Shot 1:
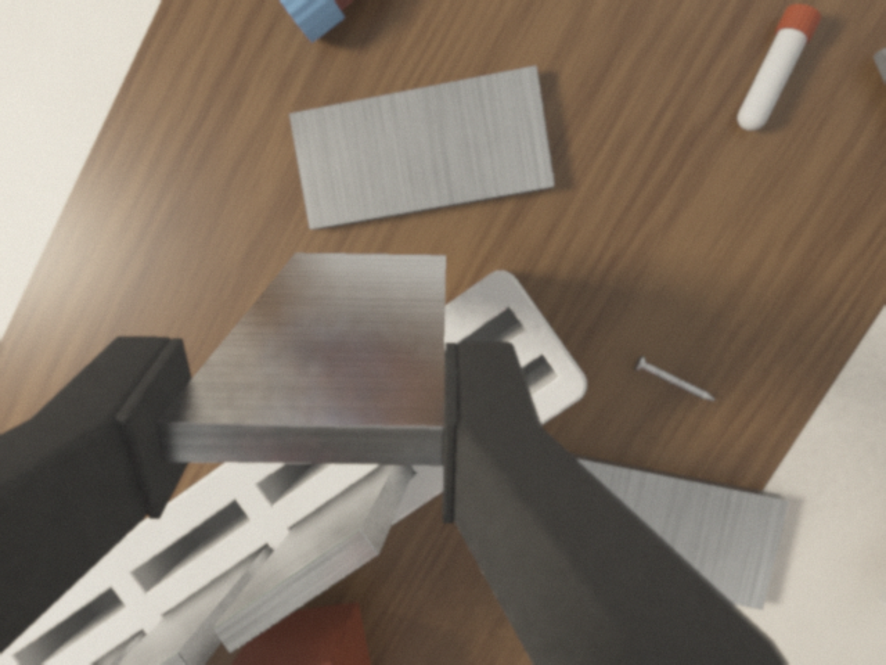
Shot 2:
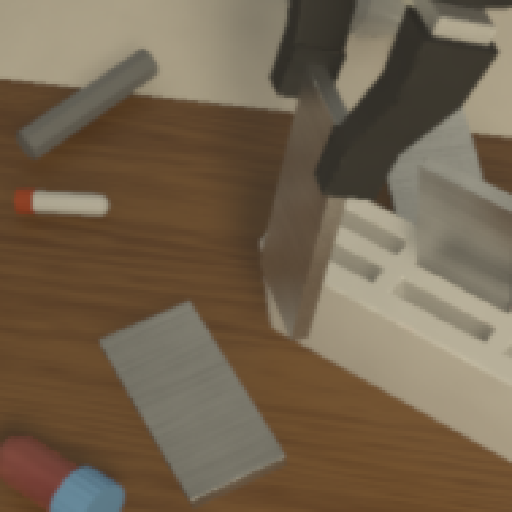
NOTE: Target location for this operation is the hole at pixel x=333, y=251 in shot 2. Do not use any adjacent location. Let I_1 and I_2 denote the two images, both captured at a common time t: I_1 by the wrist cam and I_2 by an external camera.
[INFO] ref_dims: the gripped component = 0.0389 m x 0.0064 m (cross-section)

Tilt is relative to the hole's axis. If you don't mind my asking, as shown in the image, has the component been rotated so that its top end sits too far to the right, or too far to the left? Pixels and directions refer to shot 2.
Its top end sits 16° too far to the right.

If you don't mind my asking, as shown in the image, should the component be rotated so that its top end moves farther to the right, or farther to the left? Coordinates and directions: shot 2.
Its top end should move 16° farther to the left.

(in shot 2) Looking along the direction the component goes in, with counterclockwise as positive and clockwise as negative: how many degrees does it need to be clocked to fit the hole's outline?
37°

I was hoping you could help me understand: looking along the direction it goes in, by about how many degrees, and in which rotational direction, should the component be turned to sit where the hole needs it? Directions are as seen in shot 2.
37° counterclockwise

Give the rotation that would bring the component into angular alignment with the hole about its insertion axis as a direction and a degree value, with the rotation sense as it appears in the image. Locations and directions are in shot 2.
anticlockwise 37 deg

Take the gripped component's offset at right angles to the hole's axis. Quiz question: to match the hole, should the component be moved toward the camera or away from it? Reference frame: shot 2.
Away from it

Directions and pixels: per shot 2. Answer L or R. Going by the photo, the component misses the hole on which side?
L

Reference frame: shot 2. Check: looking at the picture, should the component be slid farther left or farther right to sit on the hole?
Farther right

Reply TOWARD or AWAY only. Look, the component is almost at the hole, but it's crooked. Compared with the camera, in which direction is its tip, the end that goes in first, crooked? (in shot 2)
TOWARD

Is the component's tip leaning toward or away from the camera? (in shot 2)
It's leaning toward the camera.

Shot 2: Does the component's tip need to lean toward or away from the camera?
It needs to lean away from the camera.
